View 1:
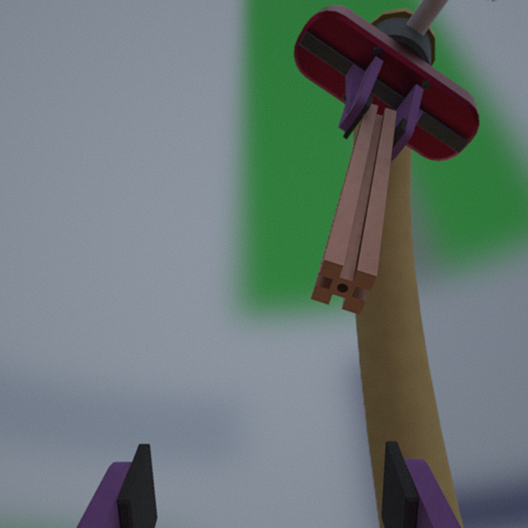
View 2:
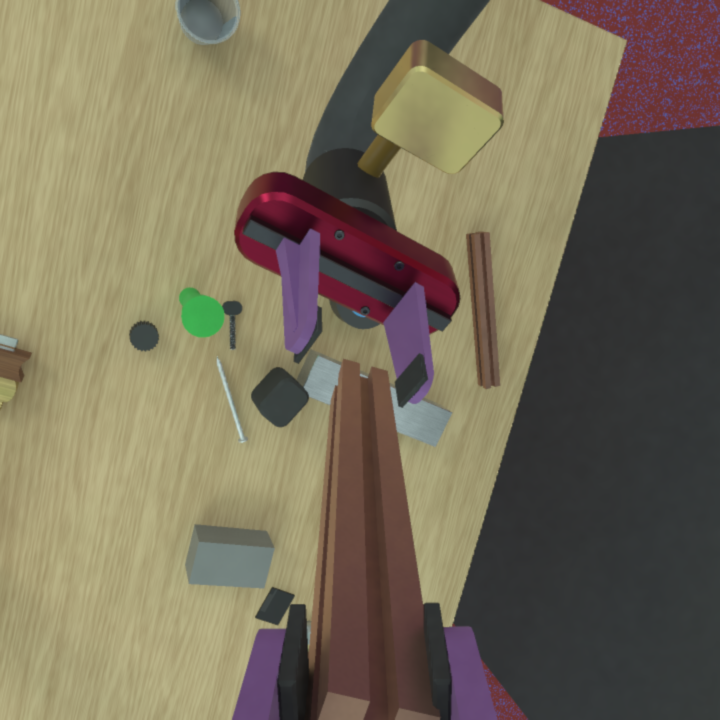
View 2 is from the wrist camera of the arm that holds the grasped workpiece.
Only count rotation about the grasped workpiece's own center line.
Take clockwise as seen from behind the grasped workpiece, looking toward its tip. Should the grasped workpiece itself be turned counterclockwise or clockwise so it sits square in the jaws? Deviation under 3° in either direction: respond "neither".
counterclockwise

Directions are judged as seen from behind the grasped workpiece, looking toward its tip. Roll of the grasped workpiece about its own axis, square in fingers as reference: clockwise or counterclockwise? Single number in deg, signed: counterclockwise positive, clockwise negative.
-17

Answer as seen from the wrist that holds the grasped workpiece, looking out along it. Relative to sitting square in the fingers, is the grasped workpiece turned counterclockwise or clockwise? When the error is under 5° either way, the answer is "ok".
clockwise

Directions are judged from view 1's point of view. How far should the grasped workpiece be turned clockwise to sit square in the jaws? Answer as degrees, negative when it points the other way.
17
